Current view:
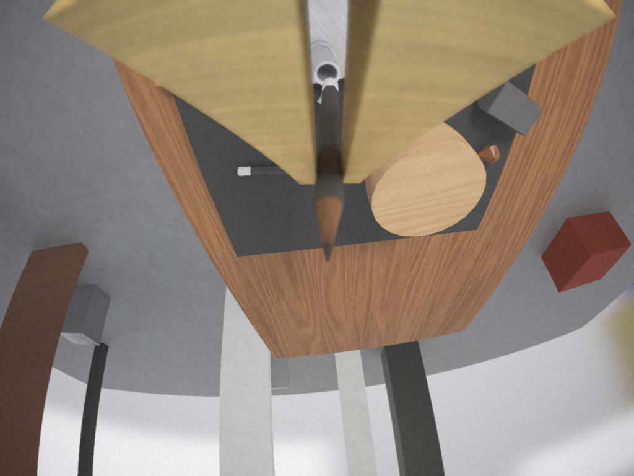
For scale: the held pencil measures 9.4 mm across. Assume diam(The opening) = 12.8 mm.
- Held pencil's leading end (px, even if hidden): (330, 84)
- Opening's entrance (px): (327, 73)
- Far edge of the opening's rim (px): (330, 82)
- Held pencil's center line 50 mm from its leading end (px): (329, 115)
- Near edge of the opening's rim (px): (324, 65)
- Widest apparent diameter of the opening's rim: 19 px
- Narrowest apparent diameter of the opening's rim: 17 px
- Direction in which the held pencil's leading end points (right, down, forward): [0.05, -0.71, 0.71]
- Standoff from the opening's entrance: 18 mm
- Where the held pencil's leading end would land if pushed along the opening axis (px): (326, 74)
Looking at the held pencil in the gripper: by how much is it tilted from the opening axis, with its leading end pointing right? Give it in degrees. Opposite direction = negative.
5.3
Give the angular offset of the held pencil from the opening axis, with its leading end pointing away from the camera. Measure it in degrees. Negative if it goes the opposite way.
6.6
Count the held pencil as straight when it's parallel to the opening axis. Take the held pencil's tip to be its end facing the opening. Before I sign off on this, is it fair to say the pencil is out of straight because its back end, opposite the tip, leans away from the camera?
No
